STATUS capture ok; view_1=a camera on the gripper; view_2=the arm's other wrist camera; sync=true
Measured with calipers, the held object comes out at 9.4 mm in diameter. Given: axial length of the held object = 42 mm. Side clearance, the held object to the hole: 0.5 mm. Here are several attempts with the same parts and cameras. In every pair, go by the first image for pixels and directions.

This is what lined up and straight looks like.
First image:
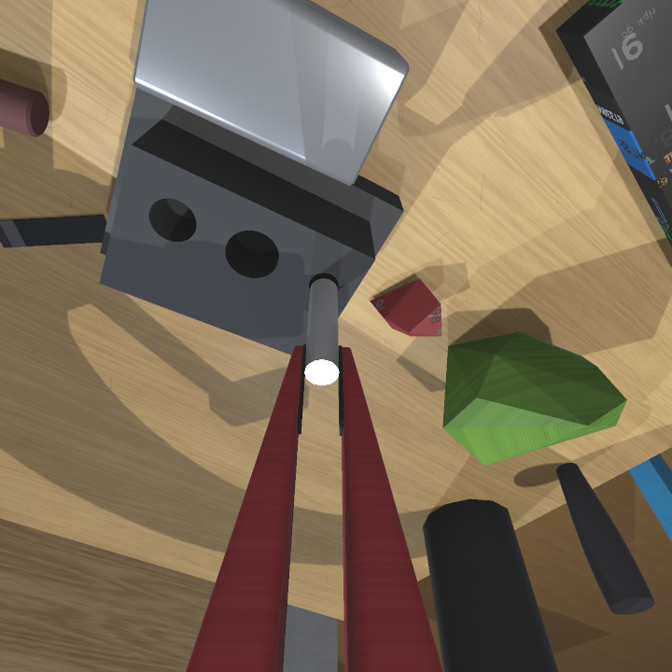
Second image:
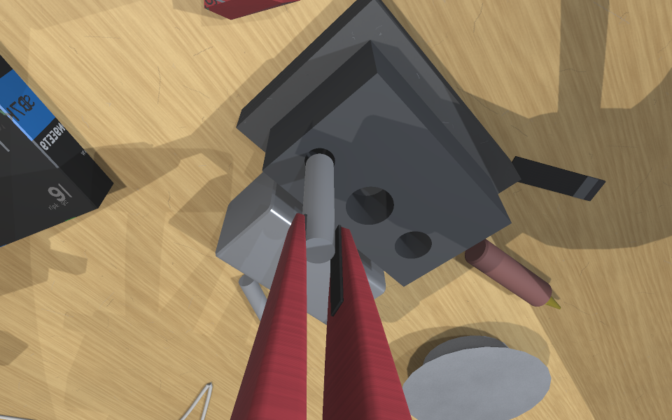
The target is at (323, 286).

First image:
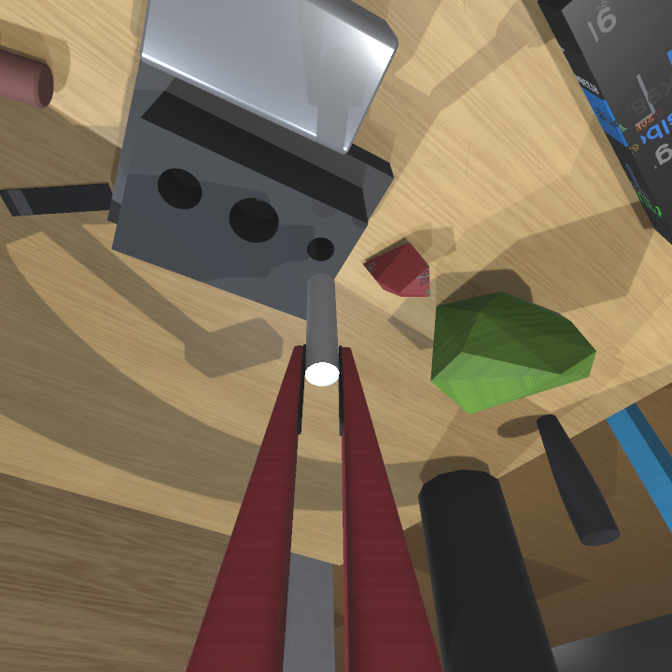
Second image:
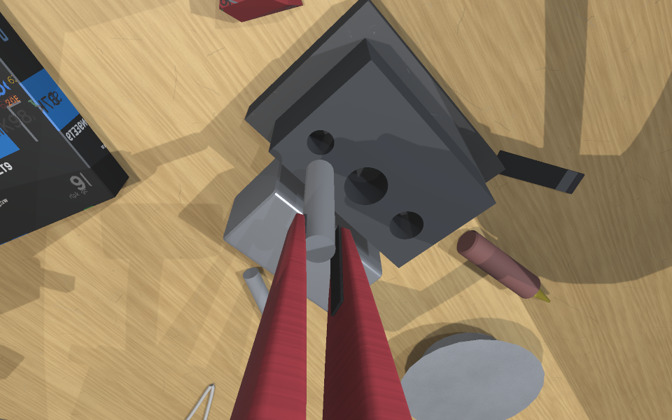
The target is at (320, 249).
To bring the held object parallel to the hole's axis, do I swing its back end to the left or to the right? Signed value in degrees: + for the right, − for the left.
0
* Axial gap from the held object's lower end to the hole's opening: 22.5 mm

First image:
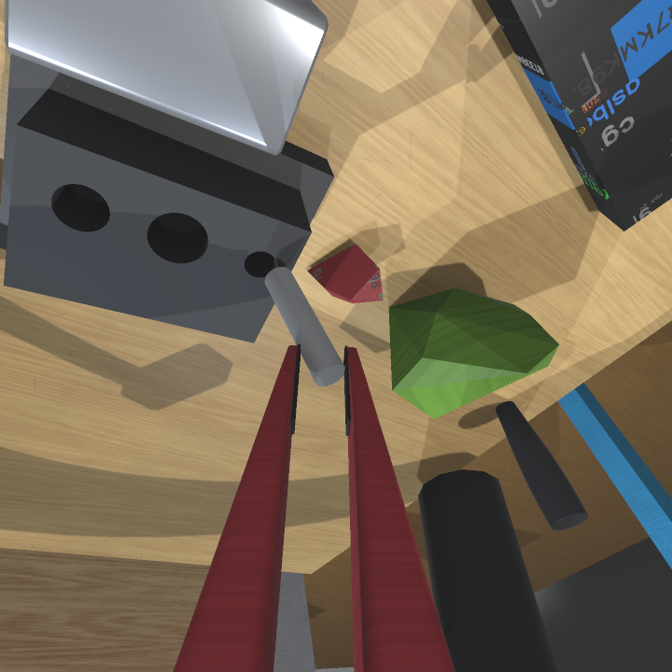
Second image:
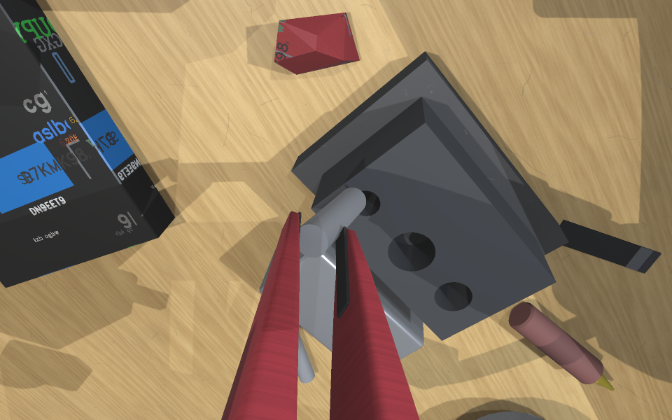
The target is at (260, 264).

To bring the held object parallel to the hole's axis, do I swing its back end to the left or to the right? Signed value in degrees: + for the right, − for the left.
-14
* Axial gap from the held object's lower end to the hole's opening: 5.5 mm

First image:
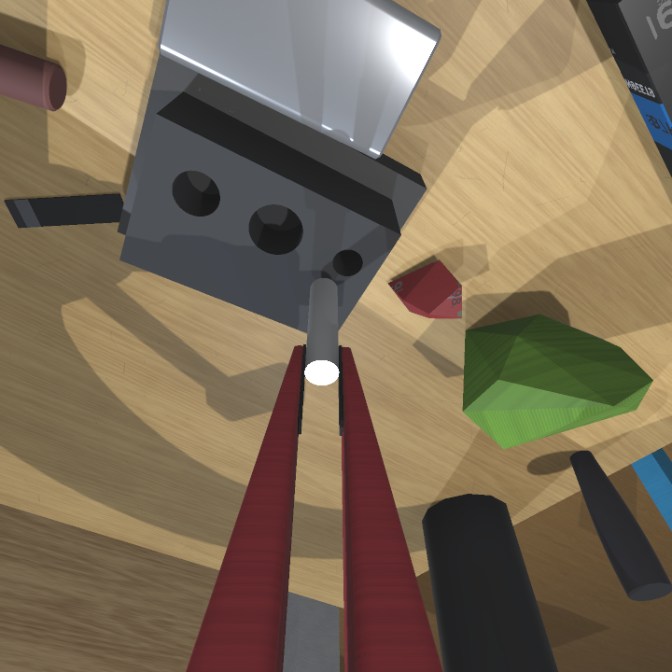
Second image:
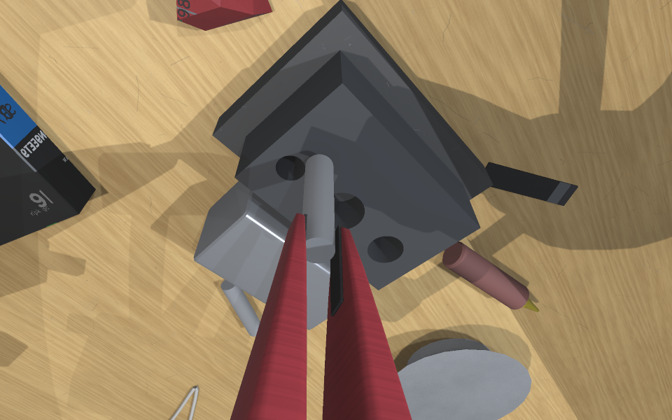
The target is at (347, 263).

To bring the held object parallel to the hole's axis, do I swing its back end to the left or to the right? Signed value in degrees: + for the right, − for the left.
0
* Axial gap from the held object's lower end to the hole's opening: 5.2 mm

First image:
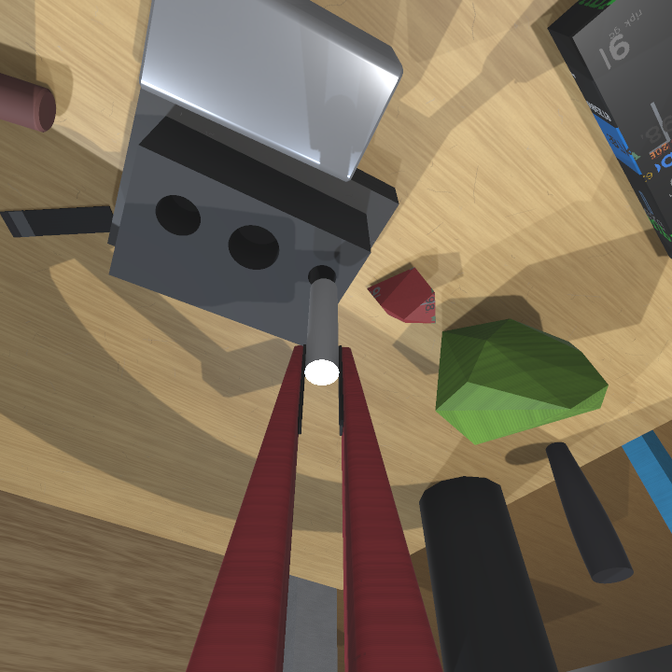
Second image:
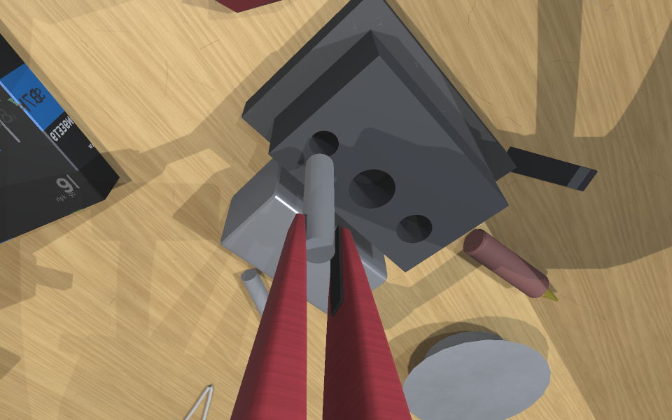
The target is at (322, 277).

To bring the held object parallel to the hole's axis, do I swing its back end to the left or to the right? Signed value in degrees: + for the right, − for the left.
0
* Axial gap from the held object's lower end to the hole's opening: 11.7 mm

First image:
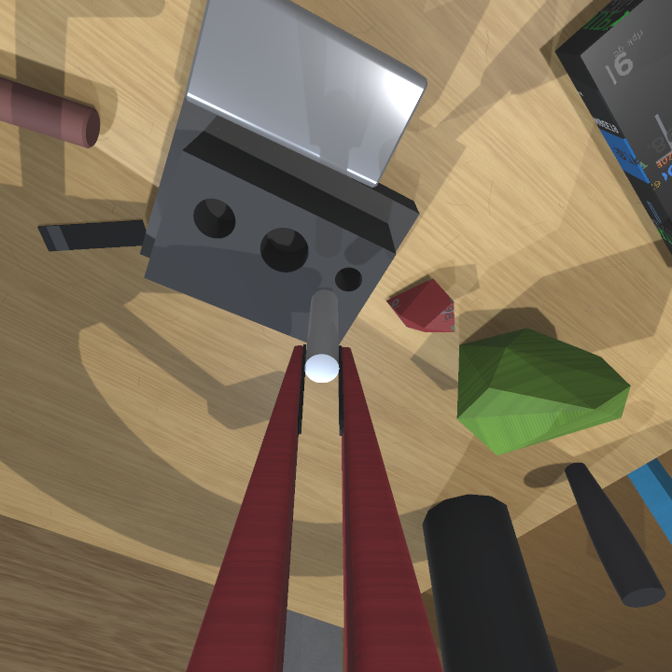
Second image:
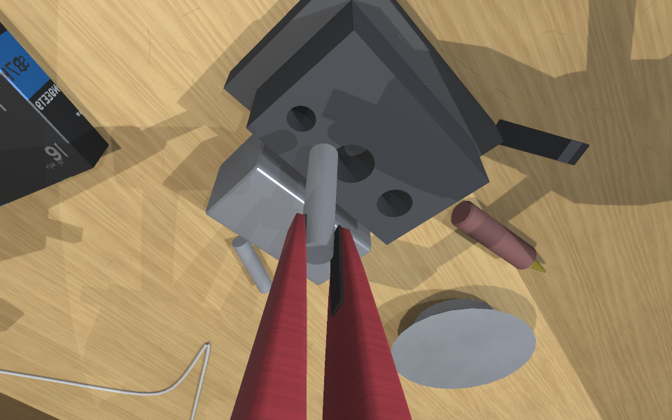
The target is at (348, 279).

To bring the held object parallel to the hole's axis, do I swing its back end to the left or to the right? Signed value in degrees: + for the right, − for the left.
0
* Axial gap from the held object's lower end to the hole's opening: 17.0 mm
